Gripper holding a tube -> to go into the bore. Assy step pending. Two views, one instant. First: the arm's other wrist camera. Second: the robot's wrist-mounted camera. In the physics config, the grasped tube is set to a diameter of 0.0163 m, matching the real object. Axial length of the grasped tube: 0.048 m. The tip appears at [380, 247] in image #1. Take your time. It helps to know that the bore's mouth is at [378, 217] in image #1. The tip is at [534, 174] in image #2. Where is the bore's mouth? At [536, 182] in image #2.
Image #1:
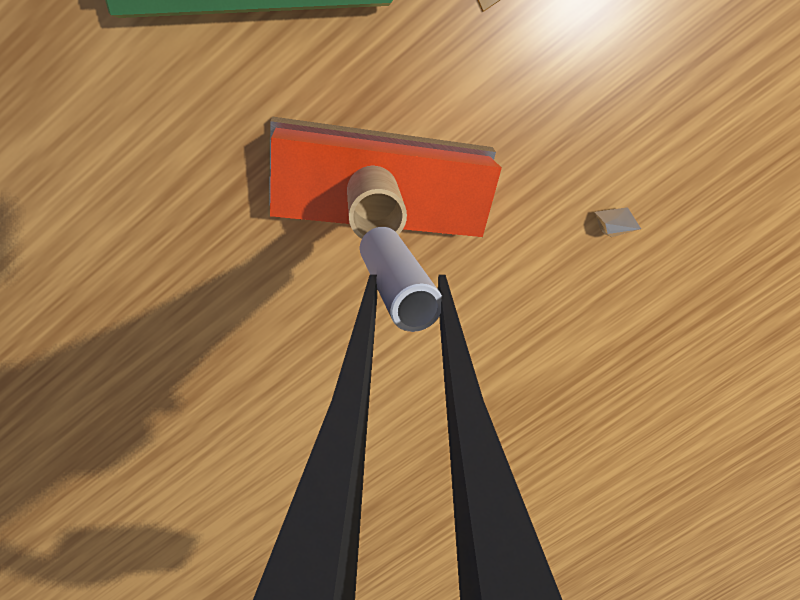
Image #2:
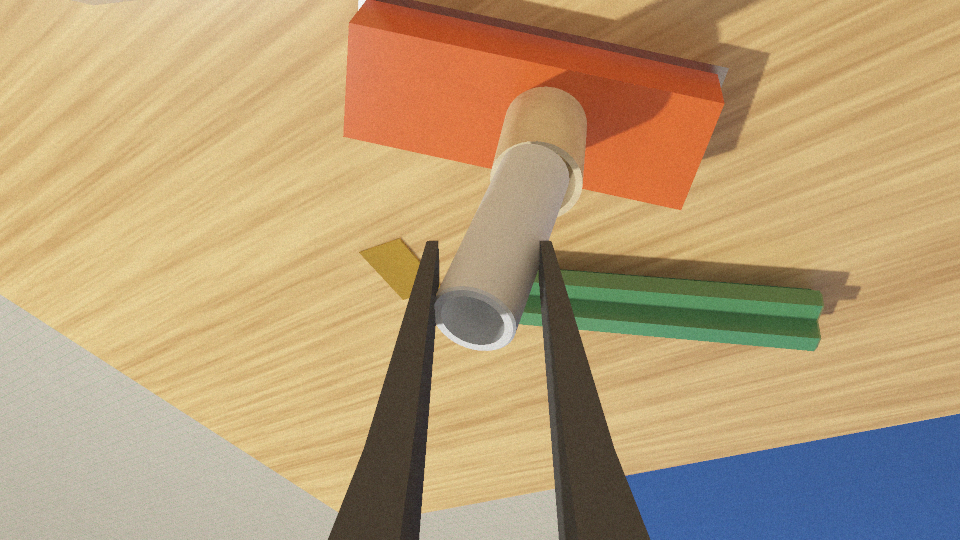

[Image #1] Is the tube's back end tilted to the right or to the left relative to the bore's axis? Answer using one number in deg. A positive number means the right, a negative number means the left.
+9
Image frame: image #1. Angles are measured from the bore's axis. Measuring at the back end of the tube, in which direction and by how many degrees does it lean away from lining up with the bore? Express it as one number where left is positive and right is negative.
-9°
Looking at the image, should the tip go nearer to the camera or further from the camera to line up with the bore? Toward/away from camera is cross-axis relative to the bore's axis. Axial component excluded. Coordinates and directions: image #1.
nearer
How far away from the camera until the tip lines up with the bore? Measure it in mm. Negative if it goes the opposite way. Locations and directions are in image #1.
-8
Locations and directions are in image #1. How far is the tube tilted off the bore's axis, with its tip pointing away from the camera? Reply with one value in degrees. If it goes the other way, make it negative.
+2
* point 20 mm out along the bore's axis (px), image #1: [382, 238]
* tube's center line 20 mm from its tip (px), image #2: [511, 227]
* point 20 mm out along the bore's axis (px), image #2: [528, 229]
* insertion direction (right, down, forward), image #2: [0.15, -0.62, 0.77]
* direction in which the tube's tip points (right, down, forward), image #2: [0.28, -0.64, 0.71]
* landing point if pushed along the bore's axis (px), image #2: [537, 153]
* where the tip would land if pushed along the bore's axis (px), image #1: [378, 236]
